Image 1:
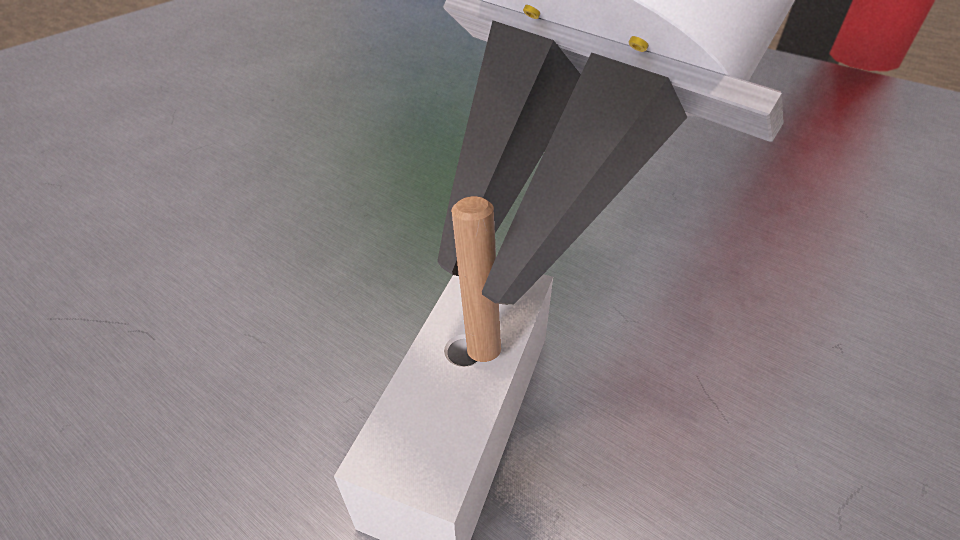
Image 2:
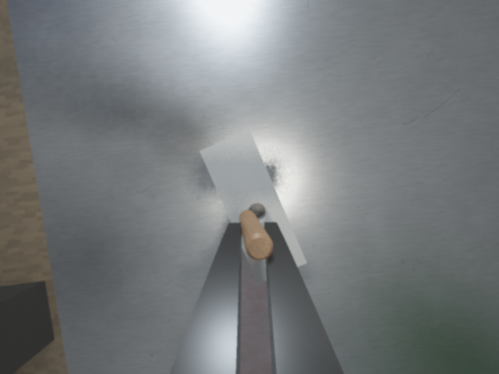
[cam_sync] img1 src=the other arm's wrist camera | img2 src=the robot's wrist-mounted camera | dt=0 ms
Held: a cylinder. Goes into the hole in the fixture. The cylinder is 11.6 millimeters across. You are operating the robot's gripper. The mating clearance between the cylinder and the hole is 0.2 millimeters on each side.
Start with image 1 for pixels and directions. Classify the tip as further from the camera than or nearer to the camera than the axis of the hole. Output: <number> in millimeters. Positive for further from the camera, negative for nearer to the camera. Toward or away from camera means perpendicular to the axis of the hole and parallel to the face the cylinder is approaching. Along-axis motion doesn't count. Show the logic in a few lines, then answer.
Tip at (484, 351), hole at (464, 350)
Gap along the axis ≈ 2.4 mm
Pushed straight in, it lands at (484, 356)
Its miss has a component of 6.5 px nearer to the camera
Scale that way ≈ 2.31 px/mm
Offset = 6.5 / 2.31 = 2.8 mm
=> -2.8
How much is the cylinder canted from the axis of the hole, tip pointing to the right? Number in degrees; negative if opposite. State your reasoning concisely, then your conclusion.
Tip at (484, 351)
50 mm back along its center line: (474, 230)
If it were straight, that would be at (484, 240)
The difference has a component of 10.2 px to the left
At about 3.55 px/mm, that's 10.2 / 3.55 = 2.9 mm
Its tail end leans asin(2.9 / 50) = 3° that way, so its tip points to the right
=> 3
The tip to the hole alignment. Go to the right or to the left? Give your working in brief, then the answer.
Tip at (484, 351), hole at (464, 350)
Gap along the axis ≈ 2.4 mm
Pushed straight in, it lands at (484, 356)
Its miss has a component of 19.8 px to the right
Scale that way ≈ 2.88 px/mm
Offset = 19.8 / 2.88 = 6.9 mm
=> Left
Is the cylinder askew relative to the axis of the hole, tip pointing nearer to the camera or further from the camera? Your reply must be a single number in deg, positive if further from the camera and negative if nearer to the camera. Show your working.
If it were straight, the cylinder would be seen about 38° from end-on
It's seen about 43° from end-on
Its tail end leans 43 - 38 = 5° further from the camera, so its tip points nearer to the camera
=> -5
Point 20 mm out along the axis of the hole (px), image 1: (463, 311)
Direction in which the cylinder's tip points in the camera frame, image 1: [0.06, 0.78, 0.62]
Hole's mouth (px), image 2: (257, 213)
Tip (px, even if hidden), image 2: (247, 217)
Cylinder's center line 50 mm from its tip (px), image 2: (256, 241)
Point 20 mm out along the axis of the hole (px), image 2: (257, 218)
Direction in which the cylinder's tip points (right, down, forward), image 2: [-0.10, -0.06, 0.99]
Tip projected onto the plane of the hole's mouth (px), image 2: (247, 217)
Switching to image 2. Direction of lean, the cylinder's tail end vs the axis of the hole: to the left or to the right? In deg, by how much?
Right, 6°
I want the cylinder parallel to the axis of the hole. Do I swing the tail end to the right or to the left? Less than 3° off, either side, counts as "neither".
Left
